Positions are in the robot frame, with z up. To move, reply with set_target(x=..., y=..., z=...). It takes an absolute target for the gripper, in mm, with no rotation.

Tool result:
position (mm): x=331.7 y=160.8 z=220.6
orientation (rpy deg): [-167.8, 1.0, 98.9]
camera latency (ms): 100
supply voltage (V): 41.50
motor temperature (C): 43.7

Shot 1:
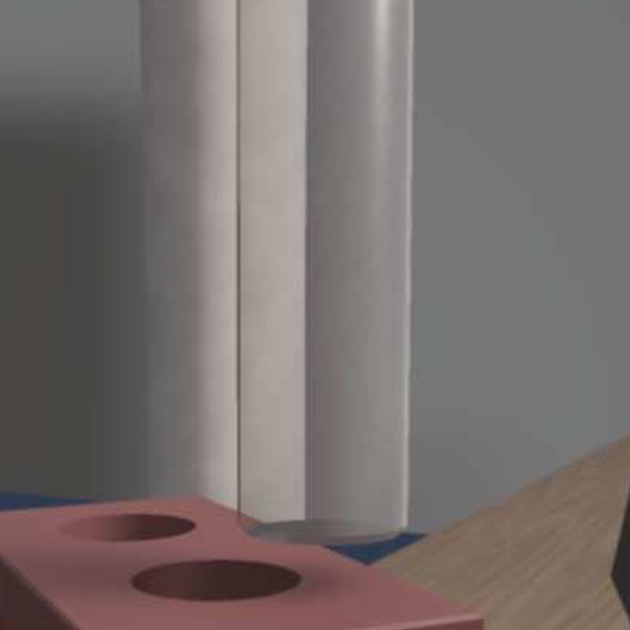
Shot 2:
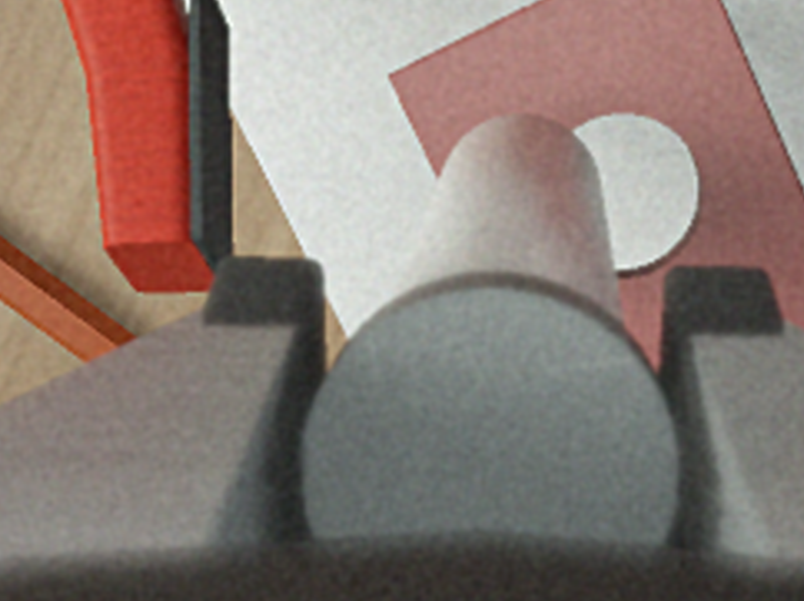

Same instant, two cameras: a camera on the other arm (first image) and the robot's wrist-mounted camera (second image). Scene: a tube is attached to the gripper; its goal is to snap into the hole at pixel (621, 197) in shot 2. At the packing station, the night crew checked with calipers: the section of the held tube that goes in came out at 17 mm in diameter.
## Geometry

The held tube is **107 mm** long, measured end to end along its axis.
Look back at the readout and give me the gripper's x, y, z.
x=331.7 y=160.8 z=220.6
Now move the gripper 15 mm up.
set_target(x=331.7, y=160.8, z=235.6)
